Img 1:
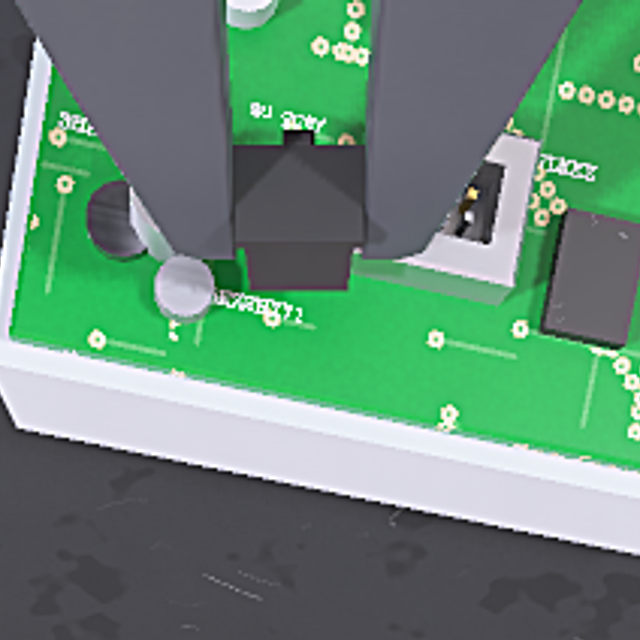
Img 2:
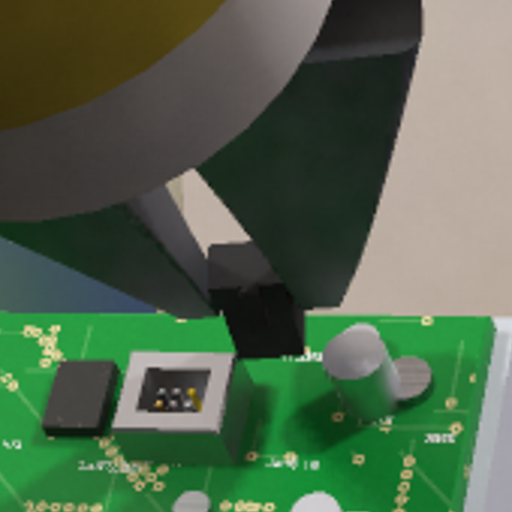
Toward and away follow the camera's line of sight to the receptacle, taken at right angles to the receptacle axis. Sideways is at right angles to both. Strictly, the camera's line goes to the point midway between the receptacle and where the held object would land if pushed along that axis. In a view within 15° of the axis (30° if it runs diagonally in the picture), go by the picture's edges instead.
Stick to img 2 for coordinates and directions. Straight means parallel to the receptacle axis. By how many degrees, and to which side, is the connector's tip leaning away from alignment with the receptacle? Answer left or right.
5 degrees, left
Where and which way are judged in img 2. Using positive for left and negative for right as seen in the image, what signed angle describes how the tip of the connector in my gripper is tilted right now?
5°
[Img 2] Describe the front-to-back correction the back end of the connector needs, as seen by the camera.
Leaning away from the camera
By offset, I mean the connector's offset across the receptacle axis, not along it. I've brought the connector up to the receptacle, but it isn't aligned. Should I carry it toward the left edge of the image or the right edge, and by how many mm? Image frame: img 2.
The left edge, 14.2 mm
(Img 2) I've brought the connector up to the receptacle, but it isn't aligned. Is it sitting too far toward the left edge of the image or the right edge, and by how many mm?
The right edge, 14.2 mm
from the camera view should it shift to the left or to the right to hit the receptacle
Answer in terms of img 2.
to the left
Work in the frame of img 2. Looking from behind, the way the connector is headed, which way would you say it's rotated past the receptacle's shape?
Counterclockwise.
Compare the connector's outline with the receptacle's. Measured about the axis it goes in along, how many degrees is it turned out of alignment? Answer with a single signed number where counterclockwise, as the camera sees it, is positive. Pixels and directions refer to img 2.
+11 degrees
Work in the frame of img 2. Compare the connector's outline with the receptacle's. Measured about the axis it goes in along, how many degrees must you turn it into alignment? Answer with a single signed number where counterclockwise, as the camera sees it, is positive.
-11 degrees
